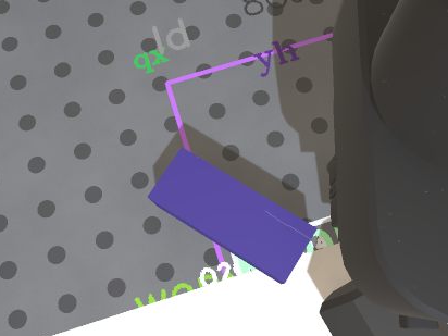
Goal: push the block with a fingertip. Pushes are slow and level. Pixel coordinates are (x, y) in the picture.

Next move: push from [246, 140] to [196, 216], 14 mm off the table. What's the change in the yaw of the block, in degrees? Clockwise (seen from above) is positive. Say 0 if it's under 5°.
-47

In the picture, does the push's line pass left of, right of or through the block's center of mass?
Left of it

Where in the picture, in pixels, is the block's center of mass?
[232, 217]

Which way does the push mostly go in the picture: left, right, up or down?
down
